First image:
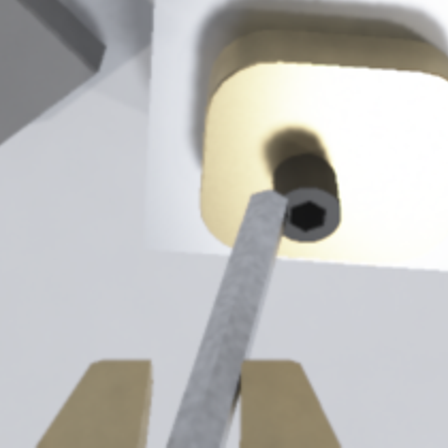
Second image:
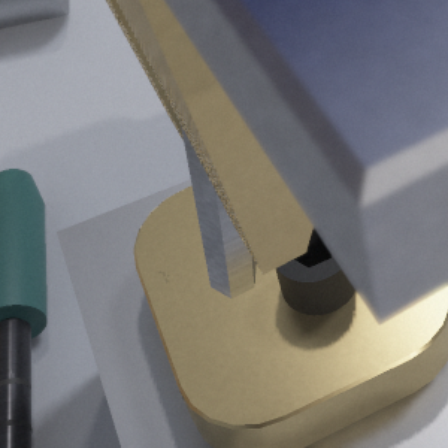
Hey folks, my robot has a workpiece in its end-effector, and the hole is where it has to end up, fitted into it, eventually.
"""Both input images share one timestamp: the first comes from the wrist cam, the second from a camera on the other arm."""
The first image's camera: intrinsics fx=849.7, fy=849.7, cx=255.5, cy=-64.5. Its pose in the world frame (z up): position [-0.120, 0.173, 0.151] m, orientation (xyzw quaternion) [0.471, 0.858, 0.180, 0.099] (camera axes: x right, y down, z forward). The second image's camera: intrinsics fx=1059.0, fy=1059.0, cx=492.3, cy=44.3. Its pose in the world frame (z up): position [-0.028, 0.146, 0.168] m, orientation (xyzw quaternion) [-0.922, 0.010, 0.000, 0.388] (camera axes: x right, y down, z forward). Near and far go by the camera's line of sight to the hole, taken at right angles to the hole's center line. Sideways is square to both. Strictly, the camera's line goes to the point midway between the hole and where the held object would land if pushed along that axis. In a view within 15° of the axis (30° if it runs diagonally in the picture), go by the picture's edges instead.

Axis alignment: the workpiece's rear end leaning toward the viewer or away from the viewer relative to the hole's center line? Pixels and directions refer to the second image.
Toward
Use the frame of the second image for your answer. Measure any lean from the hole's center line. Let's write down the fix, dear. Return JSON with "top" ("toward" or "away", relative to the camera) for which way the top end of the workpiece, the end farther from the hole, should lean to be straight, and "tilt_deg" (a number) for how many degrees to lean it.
{"top": "away", "tilt_deg": 12}
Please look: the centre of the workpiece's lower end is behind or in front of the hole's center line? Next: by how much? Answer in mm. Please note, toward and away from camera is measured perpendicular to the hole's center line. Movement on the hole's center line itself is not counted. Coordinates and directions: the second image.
In front, 8.2 mm
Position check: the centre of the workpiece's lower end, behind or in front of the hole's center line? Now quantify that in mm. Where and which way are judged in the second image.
In front, 8.2 mm
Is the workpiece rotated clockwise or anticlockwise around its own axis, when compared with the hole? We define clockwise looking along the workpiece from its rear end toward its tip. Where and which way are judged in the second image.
Anticlockwise
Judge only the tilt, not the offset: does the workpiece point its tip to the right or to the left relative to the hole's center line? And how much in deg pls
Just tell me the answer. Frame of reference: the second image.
Left, 5°
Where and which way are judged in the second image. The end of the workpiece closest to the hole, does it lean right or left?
It leans left.
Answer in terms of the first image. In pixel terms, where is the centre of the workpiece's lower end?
[269, 203]
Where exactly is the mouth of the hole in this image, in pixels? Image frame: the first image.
[307, 216]
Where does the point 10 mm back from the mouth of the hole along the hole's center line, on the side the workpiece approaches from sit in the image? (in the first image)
[311, 268]
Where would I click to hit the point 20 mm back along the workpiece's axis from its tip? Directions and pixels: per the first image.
[231, 331]
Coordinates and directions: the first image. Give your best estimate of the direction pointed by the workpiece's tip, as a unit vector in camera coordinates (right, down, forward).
[0.22, -0.42, 0.88]
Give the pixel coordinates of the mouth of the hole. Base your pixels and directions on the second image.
[312, 248]
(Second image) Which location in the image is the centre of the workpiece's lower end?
[233, 276]
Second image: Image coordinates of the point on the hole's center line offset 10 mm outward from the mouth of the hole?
[302, 200]
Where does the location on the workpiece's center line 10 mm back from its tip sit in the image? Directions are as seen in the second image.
[228, 239]
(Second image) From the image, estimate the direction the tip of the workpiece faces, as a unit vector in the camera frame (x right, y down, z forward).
[-0.14, 0.58, 0.80]
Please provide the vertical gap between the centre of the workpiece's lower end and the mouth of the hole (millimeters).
10.3 mm
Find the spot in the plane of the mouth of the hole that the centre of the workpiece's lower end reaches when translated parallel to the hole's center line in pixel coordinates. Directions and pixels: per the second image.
[249, 324]
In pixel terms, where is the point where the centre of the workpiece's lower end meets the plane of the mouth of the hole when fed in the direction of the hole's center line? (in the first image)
[268, 152]
